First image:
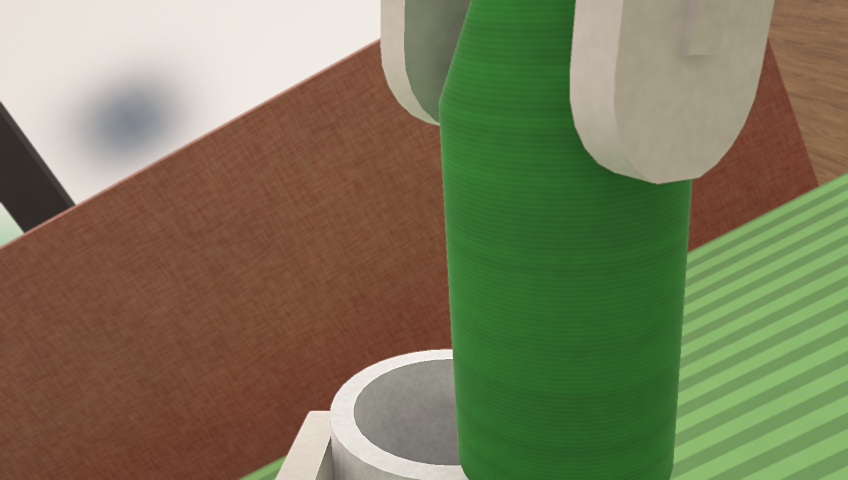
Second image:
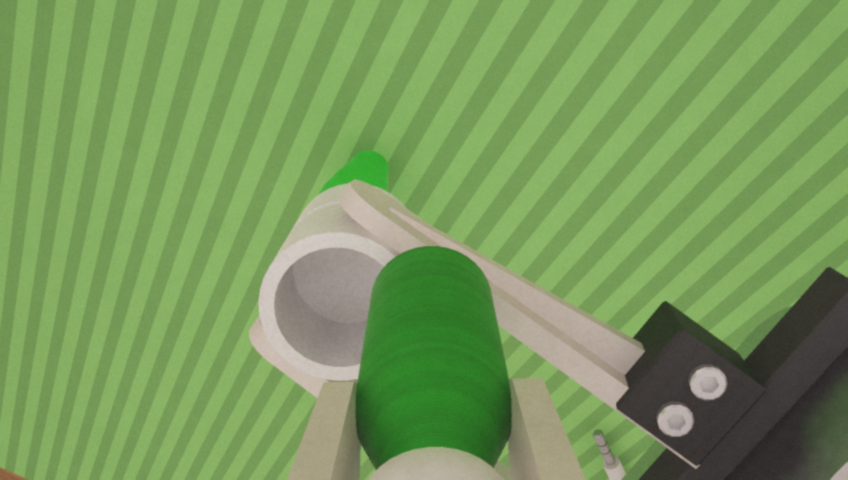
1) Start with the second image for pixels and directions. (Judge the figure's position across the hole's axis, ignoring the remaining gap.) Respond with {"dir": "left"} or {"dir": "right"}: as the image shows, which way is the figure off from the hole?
{"dir": "right"}

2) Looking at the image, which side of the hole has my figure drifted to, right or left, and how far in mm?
Right, 14.9 mm

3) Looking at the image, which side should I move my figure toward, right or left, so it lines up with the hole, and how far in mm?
Left, 14.9 mm

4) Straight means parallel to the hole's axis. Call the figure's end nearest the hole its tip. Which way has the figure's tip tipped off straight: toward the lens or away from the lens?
Toward the lens, by 3°.

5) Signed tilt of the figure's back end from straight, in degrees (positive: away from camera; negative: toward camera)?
+3°

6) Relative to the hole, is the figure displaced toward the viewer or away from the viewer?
Toward the viewer
